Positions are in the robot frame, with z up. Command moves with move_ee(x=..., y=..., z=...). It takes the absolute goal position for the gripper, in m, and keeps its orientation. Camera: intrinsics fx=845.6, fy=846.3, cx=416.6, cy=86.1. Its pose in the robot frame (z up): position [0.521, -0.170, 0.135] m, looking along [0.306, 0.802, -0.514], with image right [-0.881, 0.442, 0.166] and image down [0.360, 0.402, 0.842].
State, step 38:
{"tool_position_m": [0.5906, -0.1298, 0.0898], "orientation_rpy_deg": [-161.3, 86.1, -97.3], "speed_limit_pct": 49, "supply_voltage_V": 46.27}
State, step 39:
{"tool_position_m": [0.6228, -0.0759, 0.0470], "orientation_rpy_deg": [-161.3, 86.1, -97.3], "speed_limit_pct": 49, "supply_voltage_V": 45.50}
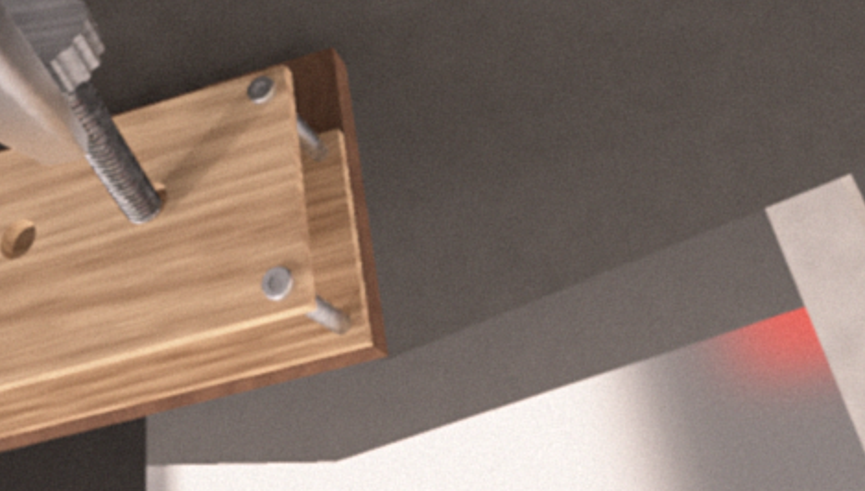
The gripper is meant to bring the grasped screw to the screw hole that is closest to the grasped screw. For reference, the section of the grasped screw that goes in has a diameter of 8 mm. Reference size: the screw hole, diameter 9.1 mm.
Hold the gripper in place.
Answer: move_ee(x=0.6228, y=-0.0759, z=0.0470)
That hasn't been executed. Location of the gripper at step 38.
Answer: [0.5906, -0.1298, 0.0898]
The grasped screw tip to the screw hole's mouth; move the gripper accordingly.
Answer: move_ee(x=0.6240, y=-0.0732, z=0.0441)
